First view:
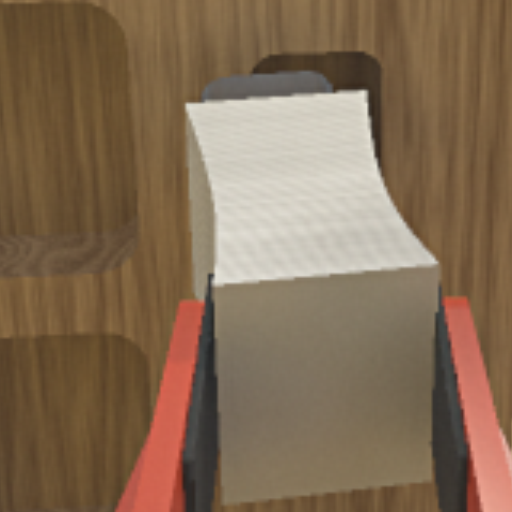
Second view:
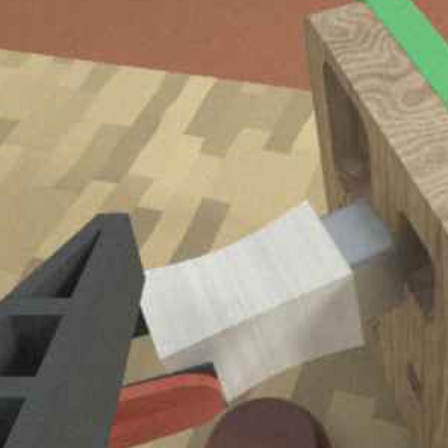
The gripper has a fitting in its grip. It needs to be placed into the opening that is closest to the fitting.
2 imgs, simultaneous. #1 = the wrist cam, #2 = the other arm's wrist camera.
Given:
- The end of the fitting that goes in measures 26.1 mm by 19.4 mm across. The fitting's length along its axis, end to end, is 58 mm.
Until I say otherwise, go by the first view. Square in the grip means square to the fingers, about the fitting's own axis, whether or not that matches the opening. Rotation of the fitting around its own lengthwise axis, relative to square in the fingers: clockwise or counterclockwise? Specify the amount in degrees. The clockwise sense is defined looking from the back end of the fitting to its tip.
0°
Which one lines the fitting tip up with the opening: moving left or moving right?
Right
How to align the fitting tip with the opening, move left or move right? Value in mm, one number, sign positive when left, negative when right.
-7.9
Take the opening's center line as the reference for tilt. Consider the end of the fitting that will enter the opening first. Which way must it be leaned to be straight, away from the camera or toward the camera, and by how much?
Away from the camera, 3°
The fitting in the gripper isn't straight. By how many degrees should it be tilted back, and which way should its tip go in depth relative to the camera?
3°, tip away from the camera
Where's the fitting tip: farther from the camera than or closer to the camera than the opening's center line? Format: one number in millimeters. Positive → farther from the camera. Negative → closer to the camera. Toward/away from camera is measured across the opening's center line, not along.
-0.9
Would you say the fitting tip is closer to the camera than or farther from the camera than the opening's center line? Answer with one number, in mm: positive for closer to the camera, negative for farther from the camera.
+0.9
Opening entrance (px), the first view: (317, 133)
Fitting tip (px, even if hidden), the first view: (266, 149)
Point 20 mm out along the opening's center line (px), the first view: (327, 195)
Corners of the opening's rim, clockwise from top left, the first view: (249, 55), (383, 50), (381, 208), (254, 214)
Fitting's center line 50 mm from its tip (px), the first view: (317, 347)
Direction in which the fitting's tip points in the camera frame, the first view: [-0.16, -0.42, 0.89]
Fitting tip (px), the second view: (385, 251)
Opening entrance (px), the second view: (416, 269)
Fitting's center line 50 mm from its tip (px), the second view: (196, 336)
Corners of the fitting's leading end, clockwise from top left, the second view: (364, 194), (401, 245), (405, 306), (372, 256)
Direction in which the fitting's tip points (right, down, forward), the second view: [0.90, -0.40, 0.17]
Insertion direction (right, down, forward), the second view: [0.93, -0.32, 0.16]
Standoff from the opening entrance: 4.7 mm
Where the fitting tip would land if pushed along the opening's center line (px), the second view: (402, 245)
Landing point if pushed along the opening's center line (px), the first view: (265, 135)
